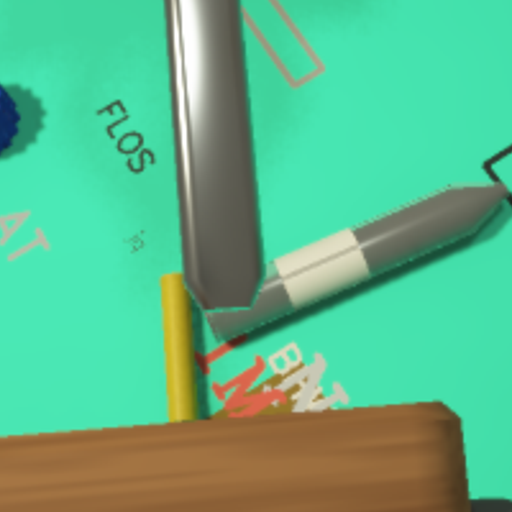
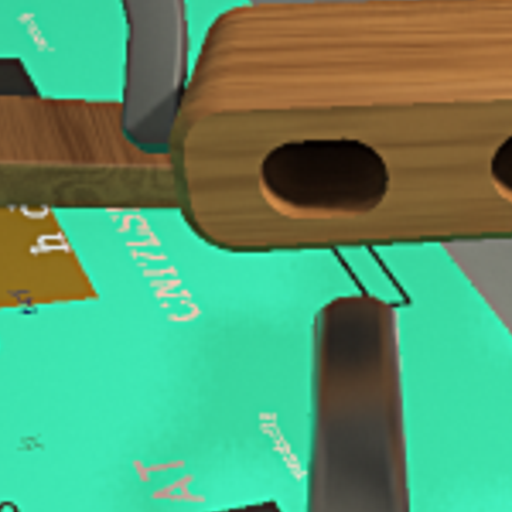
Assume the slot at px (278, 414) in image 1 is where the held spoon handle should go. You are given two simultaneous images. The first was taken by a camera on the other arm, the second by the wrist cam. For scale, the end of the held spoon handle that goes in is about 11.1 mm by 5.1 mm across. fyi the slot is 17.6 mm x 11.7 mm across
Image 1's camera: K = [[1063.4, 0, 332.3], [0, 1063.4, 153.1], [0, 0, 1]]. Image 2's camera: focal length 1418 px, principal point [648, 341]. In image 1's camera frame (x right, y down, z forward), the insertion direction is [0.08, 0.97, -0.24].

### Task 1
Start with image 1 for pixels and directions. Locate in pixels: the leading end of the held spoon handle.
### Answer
[227, 309]
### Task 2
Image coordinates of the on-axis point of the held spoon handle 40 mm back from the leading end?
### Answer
[204, 26]
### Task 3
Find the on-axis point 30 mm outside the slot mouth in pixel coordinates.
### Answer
[262, 166]
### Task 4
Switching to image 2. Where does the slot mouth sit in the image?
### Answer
[324, 179]
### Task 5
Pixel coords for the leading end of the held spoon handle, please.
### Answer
[355, 305]
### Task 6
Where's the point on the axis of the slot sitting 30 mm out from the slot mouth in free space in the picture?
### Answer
[315, 274]
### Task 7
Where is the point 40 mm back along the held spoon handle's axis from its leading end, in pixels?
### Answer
[357, 478]
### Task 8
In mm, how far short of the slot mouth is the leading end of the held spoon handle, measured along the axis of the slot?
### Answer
13.9 mm
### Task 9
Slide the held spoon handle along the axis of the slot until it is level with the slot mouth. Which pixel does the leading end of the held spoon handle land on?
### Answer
[357, 261]
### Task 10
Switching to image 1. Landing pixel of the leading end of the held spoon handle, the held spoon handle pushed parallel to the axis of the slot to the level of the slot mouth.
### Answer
[233, 418]
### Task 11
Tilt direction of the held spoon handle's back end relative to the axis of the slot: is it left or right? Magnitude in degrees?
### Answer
left, 1°
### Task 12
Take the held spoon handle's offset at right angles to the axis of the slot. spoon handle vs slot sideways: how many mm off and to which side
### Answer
5.5 mm, left
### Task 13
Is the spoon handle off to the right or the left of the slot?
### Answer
It's off to the left.
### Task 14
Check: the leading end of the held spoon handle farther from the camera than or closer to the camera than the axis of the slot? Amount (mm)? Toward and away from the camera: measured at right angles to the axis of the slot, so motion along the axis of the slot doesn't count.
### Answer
farther, 12.1 mm
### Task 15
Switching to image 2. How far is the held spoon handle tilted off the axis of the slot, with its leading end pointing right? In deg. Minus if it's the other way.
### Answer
-1
